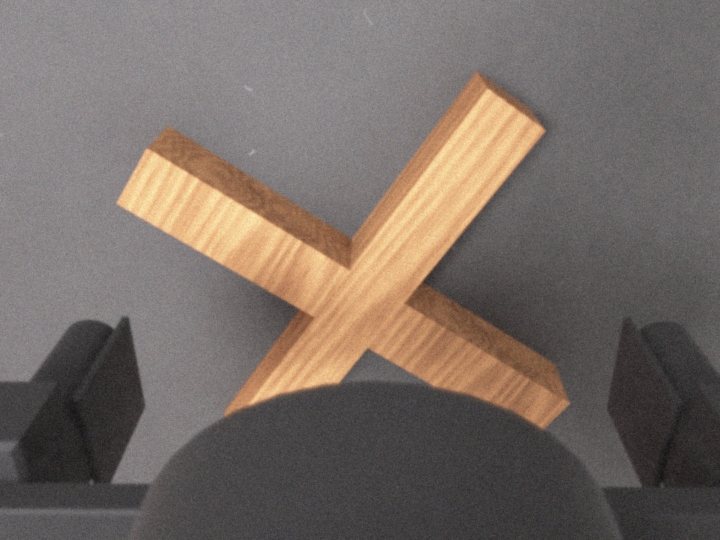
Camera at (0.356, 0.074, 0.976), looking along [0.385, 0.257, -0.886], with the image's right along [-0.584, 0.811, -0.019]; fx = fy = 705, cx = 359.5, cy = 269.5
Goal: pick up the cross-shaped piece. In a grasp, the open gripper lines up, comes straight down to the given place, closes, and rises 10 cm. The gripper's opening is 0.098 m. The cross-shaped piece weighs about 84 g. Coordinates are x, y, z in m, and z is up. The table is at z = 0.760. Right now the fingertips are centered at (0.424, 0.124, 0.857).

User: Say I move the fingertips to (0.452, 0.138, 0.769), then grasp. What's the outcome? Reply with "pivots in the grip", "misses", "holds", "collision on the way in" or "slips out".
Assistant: holds
